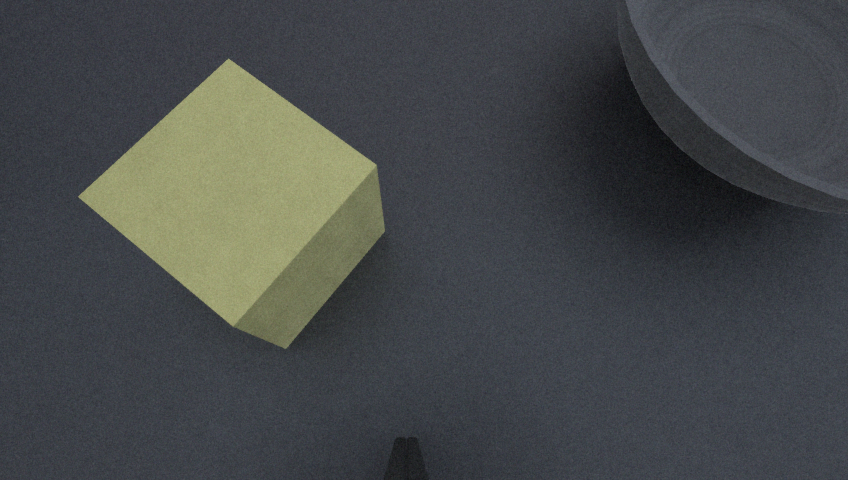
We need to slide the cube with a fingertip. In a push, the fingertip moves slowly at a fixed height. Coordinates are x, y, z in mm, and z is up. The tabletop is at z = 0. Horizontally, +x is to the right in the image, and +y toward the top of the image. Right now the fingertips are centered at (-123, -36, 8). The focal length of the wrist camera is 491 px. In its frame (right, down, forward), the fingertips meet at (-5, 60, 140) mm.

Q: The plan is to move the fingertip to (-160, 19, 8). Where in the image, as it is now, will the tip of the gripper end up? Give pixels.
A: (291, 261)

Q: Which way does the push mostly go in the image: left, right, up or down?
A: up

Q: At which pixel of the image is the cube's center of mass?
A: (259, 217)

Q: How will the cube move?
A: It slides along with almost no turn.
